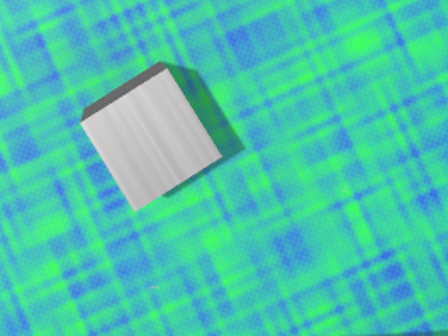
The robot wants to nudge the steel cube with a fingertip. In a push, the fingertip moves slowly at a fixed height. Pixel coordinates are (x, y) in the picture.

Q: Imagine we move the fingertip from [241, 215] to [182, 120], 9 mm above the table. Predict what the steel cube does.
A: It slides, and turns counterclockwise by about 45° (seen from above).
